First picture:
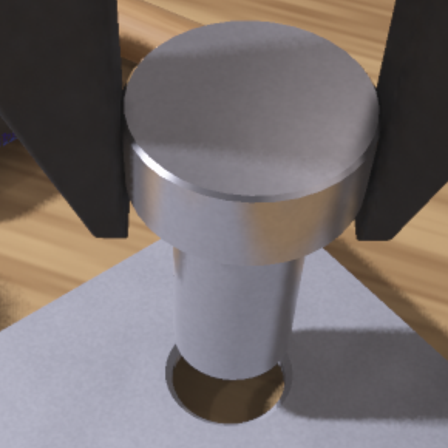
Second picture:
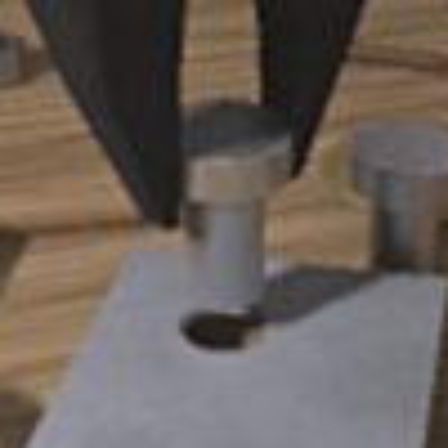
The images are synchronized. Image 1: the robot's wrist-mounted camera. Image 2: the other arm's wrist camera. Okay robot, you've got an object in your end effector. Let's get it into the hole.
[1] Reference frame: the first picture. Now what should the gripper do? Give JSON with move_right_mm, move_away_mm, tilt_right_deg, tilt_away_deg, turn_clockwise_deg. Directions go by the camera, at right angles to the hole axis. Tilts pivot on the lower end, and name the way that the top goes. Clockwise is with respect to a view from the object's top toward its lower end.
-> {"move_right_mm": 0.0, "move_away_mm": -0.1, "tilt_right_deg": 0, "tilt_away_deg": 0, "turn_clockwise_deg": 0}

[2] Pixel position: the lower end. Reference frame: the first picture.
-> [232, 331]

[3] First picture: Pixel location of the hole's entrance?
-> [228, 372]

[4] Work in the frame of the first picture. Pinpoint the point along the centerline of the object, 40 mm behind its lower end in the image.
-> [250, 116]

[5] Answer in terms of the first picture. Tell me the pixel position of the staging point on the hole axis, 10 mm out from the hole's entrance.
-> [231, 335]

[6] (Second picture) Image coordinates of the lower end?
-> [224, 287]

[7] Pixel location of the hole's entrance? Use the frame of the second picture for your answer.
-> [225, 325]

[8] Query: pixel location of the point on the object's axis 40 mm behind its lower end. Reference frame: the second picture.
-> [223, 135]

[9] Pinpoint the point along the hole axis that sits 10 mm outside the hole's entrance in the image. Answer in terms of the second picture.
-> [225, 290]

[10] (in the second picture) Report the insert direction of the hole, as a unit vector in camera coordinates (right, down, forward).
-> [0.05, 0.88, 0.48]

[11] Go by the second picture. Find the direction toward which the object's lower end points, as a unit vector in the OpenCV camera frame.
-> [0.05, 0.88, 0.48]

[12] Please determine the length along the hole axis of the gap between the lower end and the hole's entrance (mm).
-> 10.8 mm

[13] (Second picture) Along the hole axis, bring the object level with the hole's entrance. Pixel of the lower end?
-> [225, 325]

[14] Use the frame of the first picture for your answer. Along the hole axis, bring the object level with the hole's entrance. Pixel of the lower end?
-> [228, 371]
